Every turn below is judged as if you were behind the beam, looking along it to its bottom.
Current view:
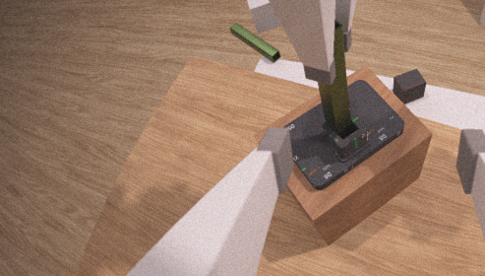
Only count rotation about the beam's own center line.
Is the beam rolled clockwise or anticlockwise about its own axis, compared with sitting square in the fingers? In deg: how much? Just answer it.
clockwise, 28°
